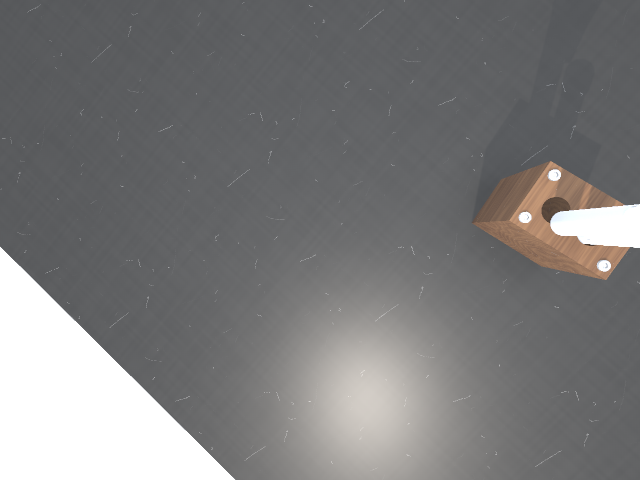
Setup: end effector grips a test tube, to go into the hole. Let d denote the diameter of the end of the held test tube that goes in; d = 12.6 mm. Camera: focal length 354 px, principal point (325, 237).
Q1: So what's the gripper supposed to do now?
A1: Shift the test tube 7 mm toward the top of the picture and 2 mm nearer to the camera. Then slide it straight in.

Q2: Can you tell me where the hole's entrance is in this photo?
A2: (555, 210)

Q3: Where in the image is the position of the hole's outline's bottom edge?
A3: (556, 224)

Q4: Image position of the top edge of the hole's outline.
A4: (555, 196)

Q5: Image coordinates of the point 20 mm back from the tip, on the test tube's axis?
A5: (585, 222)

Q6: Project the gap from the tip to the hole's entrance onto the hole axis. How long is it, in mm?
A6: 1 mm

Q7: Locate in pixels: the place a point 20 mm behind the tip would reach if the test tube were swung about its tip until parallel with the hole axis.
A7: (585, 222)

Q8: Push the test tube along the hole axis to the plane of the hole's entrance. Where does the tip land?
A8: (560, 223)
